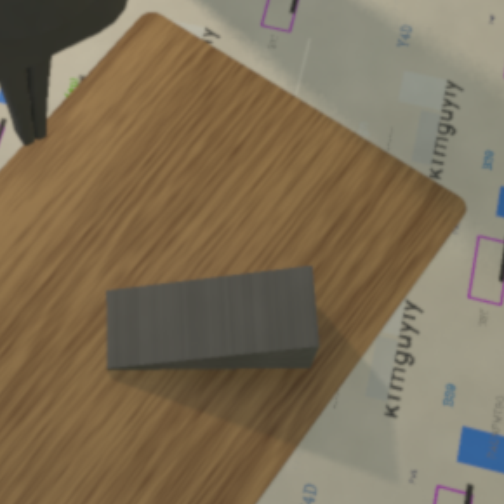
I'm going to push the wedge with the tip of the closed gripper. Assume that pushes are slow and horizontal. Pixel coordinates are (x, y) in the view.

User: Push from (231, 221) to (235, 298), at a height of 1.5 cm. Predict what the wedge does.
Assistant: It slides along with almost no turn.
